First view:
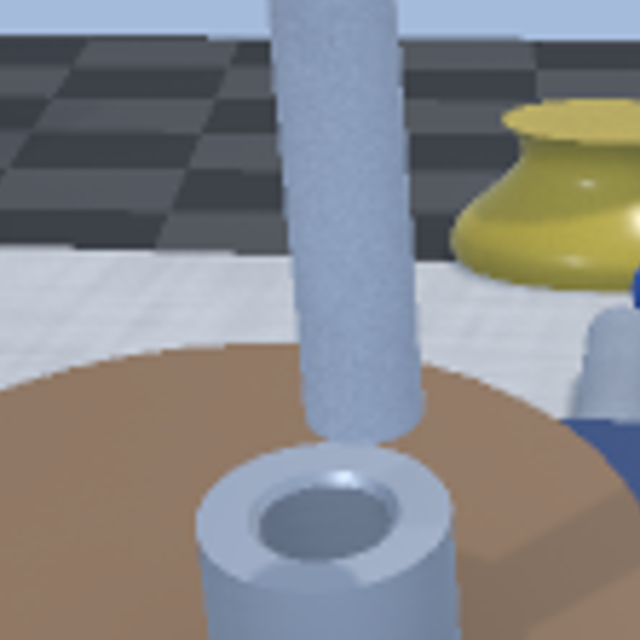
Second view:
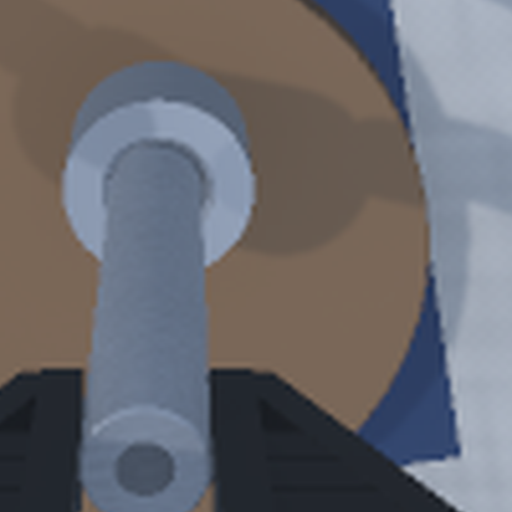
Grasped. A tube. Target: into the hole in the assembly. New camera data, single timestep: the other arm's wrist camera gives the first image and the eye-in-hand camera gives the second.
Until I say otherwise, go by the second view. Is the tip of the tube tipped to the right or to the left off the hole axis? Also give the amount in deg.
0 degrees
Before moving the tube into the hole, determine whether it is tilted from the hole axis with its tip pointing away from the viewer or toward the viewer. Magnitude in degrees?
0 degrees
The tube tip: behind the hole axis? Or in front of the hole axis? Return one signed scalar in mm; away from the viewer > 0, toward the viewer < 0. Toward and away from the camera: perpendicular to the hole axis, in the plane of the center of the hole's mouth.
-4.0
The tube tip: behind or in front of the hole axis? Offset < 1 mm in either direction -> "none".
in front
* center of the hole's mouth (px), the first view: (324, 515)
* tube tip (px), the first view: (364, 411)
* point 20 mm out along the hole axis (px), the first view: (303, 295)
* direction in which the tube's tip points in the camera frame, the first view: [-0.02, 0.81, 0.59]
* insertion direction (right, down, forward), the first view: [-0.01, 0.81, 0.59]
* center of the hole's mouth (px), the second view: (158, 191)
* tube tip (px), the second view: (155, 190)
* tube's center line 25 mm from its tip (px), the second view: (151, 298)
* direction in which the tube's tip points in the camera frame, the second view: [0.02, -0.28, 0.96]
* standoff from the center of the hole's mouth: 10.2 mm
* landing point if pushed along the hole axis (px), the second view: (156, 154)
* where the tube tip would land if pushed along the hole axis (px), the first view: (373, 521)
